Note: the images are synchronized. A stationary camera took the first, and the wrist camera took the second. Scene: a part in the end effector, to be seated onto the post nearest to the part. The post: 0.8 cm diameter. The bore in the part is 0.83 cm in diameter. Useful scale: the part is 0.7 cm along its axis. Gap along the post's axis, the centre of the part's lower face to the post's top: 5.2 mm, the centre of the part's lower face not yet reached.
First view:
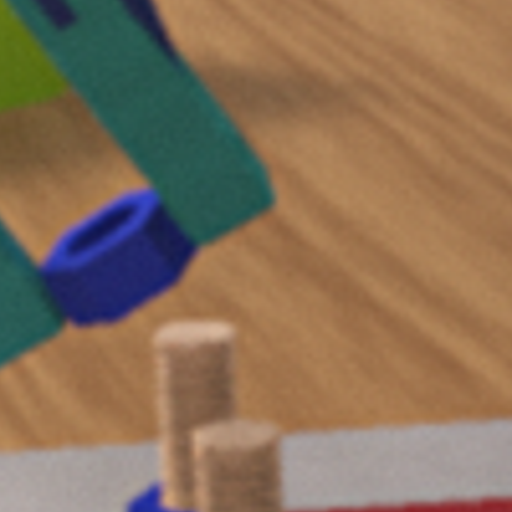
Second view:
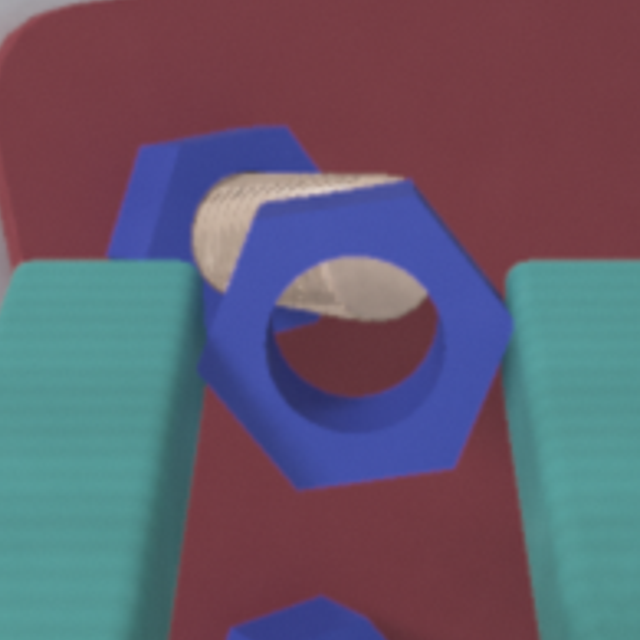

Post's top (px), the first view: (195, 331)
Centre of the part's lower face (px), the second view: (355, 316)
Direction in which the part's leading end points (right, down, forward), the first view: [0.54, 0.83, 0.16]

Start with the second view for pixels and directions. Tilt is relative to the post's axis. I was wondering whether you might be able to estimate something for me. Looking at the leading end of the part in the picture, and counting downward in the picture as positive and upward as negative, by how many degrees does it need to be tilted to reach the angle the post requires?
+10°
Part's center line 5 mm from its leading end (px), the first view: (111, 244)

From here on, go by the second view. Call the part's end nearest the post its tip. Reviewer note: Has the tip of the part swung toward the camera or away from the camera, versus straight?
The tip has swung 29° away from the camera.

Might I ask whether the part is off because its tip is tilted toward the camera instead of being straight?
No

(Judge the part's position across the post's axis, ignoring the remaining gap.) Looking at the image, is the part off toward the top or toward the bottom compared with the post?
It's off toward the bottom of the image.

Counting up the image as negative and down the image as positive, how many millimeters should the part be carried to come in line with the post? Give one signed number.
-4 mm

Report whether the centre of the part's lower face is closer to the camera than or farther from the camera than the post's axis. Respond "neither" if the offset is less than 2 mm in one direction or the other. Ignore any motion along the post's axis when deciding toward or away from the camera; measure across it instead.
Closer

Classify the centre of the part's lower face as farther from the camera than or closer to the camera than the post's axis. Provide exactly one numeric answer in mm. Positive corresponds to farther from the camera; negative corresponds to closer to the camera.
-4
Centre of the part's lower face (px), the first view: (139, 287)
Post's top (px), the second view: (385, 249)
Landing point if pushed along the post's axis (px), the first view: (142, 340)
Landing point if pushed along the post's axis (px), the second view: (305, 308)
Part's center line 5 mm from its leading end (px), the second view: (355, 338)

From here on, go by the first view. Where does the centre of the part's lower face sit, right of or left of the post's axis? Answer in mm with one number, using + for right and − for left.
-5
